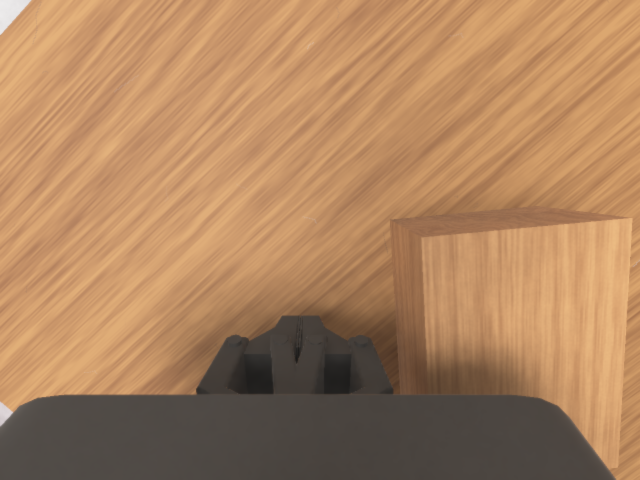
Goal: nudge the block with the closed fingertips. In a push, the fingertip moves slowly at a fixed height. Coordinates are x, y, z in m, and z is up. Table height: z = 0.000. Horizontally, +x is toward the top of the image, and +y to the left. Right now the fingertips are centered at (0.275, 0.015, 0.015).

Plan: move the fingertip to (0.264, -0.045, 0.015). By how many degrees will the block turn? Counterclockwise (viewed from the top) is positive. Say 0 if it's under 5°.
37

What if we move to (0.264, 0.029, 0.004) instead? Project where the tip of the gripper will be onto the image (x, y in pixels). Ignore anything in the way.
(271, 353)

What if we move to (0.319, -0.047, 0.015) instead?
(468, 228)
